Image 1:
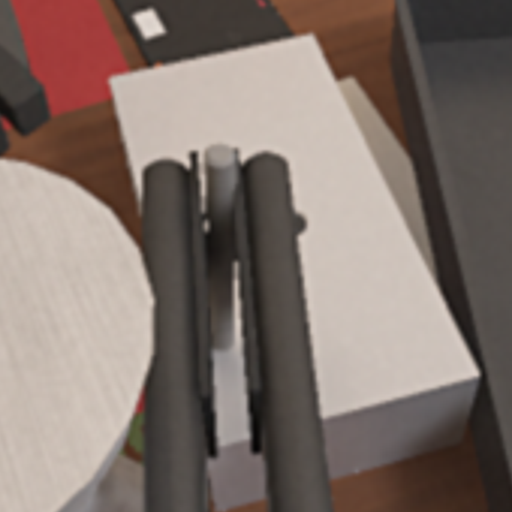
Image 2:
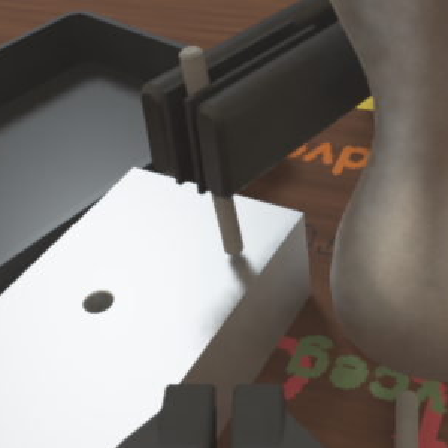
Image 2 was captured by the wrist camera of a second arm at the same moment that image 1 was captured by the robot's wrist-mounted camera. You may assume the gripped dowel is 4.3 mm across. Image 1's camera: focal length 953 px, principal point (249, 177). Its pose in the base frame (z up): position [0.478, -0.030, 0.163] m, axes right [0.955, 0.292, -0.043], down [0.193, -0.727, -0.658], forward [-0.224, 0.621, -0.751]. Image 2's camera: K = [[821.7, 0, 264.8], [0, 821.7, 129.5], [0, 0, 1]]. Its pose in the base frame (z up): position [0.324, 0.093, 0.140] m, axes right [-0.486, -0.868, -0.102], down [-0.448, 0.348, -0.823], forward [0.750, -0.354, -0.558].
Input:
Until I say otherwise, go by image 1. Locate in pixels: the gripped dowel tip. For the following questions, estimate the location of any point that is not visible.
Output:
(222, 342)
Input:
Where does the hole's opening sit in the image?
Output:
(291, 223)
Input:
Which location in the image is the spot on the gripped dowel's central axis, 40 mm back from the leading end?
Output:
(220, 184)
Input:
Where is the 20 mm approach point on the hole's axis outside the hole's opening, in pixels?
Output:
(290, 149)
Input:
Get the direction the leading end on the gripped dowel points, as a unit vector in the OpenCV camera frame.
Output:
[-0.01, 0.67, 0.75]
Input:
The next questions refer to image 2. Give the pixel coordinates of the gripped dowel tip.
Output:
(234, 250)
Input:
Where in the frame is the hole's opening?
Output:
(98, 301)
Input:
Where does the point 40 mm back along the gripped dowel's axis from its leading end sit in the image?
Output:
(197, 81)
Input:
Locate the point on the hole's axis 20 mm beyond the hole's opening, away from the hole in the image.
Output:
(75, 224)
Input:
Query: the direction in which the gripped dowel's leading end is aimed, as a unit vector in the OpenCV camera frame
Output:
[0.15, 0.84, 0.53]
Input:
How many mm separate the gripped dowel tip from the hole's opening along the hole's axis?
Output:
1 mm
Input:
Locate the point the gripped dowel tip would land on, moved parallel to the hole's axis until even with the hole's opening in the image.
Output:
(235, 255)
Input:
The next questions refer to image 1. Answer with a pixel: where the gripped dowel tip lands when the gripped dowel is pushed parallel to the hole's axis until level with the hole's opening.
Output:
(222, 346)
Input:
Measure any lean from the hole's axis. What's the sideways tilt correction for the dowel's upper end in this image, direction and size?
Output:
Left, 3°
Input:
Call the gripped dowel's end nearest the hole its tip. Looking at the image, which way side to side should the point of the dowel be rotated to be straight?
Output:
Right
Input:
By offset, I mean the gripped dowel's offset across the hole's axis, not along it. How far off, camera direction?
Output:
25 mm too close to the camera.
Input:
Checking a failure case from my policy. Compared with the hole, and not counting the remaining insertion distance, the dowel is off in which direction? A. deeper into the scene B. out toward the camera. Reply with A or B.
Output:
B
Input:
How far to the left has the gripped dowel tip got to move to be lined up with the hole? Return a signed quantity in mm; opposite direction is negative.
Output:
-14
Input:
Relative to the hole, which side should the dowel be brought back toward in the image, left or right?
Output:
Right
